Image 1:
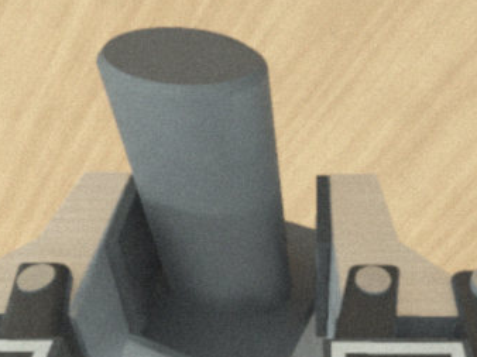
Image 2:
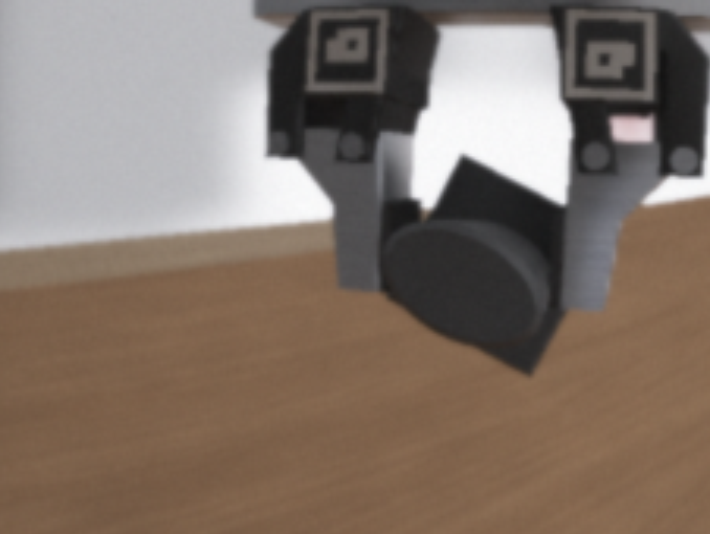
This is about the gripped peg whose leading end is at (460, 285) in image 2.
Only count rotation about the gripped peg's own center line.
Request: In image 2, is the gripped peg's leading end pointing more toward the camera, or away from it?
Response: toward

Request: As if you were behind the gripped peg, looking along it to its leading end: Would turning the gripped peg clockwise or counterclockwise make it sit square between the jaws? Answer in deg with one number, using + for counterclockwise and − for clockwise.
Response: -24

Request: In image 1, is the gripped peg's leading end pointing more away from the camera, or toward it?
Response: toward

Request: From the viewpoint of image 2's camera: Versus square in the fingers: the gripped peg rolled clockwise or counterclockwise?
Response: clockwise
